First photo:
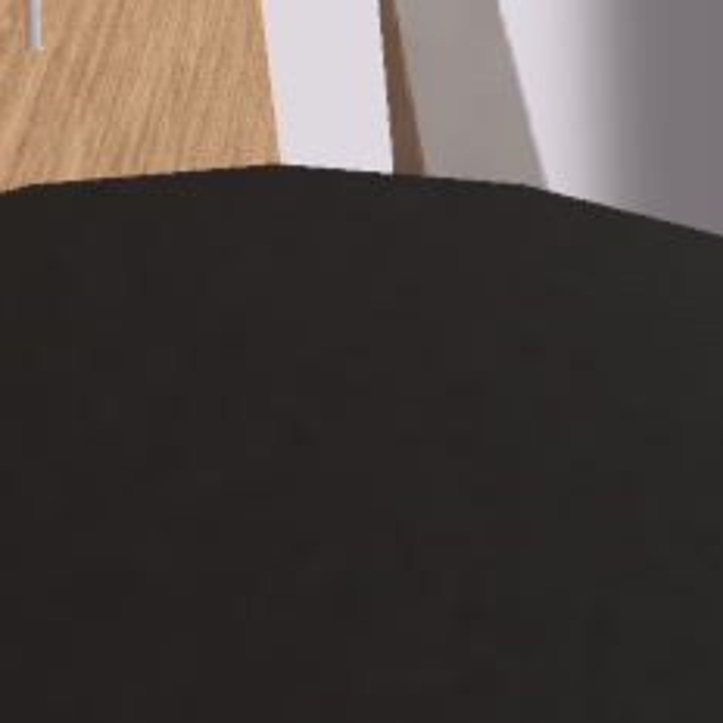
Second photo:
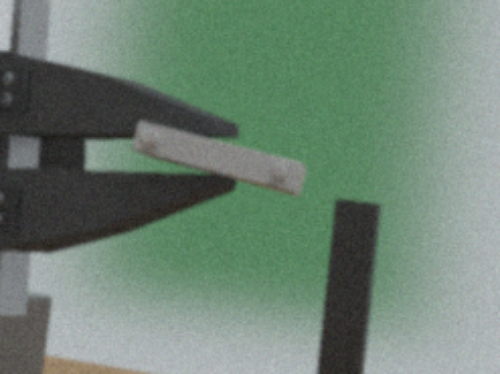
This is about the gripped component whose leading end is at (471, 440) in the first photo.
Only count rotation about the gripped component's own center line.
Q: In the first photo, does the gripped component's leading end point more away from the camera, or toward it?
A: away
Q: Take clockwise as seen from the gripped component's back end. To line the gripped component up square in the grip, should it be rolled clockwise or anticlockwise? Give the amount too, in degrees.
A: 11 degrees clockwise
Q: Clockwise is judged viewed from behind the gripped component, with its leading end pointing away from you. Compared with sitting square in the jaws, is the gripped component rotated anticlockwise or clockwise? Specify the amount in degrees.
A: 11 degrees anticlockwise
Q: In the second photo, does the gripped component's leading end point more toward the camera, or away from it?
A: toward
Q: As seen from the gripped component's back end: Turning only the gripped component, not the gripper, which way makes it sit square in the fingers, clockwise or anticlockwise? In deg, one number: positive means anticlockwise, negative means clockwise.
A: -11
